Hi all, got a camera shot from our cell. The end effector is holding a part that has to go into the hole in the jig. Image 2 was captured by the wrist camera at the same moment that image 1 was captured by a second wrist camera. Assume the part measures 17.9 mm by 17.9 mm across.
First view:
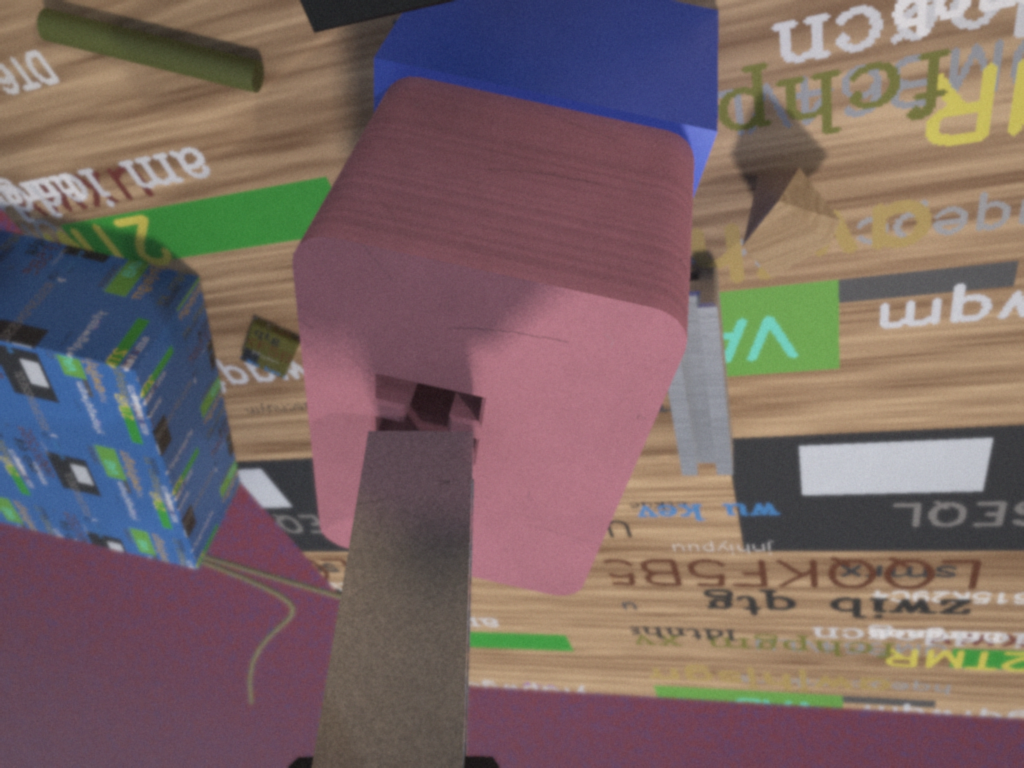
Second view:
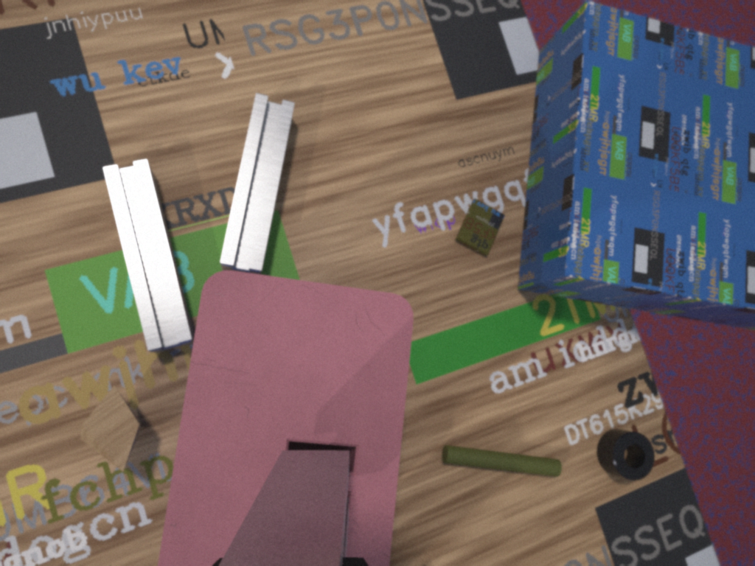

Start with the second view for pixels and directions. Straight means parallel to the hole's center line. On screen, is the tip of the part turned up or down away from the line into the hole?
up

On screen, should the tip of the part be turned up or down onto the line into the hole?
down

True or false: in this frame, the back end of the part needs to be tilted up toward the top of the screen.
True

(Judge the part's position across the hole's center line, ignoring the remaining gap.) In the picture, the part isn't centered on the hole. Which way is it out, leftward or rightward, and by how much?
Leftward, 2 mm

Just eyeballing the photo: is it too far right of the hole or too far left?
It's too far left.

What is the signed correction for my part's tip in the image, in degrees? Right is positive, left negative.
-11°

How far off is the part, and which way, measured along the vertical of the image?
1 mm toward the top

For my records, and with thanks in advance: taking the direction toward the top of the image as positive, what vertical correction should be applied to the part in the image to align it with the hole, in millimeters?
-1 mm

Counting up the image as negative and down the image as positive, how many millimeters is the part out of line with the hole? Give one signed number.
-1 mm

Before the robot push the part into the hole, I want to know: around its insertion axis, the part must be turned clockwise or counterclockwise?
Clockwise

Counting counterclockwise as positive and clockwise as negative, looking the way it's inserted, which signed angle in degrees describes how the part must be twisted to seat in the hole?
-7°
